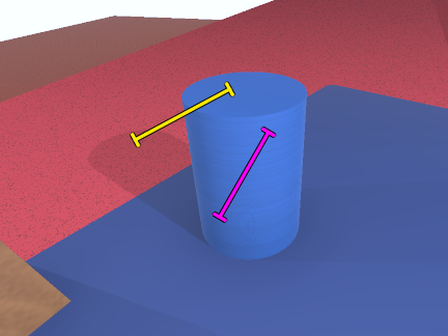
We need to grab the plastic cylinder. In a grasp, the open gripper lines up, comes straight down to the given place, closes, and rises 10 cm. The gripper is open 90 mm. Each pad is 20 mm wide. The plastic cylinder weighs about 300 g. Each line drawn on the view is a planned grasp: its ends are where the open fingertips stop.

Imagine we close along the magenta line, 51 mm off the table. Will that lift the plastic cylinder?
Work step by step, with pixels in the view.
Open fingertips: [219, 217] and [268, 132]
Way in: clear.
The fingers overlap it by 44 mm from their tips.
Width at the pads: 66 mm
Once gripped, the pads press on it head-on.
Weight: about 300 g
Center of mass: [247, 164], 3 mm horizontally from the middle of where it's gripped
The pads can hold that.
Answer: Yes
